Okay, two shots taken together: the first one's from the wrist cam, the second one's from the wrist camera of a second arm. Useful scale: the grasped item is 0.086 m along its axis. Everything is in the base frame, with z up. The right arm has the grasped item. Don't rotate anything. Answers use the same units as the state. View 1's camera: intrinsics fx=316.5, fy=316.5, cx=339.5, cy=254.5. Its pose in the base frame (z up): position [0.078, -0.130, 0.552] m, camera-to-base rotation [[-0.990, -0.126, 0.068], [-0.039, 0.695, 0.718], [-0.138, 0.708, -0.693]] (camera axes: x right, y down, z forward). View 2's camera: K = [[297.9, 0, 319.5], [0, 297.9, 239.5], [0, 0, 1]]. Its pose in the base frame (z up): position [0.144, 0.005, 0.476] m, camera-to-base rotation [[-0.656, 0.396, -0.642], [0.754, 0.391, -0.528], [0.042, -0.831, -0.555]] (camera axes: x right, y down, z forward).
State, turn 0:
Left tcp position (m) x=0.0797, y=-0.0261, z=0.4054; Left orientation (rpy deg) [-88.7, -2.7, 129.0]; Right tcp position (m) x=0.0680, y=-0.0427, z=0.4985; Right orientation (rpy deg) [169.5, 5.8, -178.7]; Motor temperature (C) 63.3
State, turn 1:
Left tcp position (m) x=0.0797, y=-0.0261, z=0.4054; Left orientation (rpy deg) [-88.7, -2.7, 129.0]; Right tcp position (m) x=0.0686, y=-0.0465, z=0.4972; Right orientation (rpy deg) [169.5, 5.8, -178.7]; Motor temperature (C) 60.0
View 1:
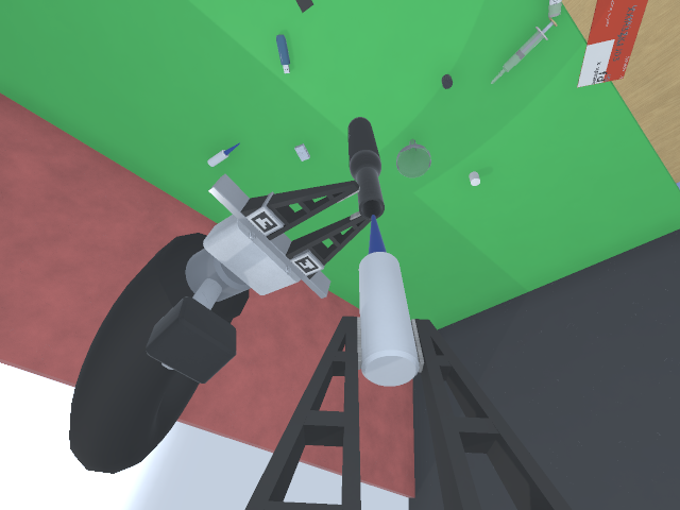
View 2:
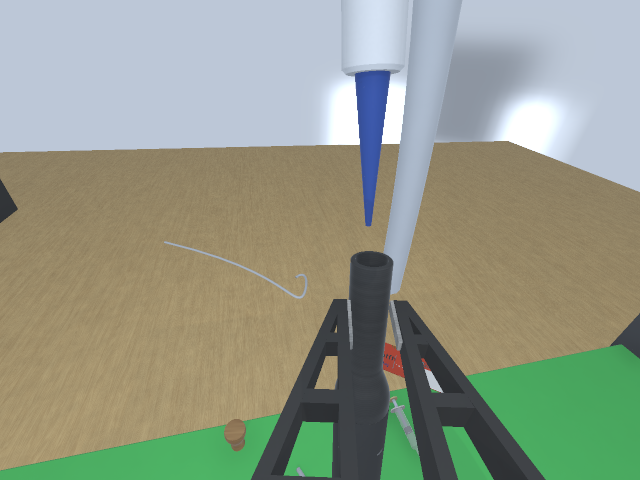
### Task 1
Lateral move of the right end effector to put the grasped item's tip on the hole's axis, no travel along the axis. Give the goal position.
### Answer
x=0.0683, y=-0.0446, z=0.4975
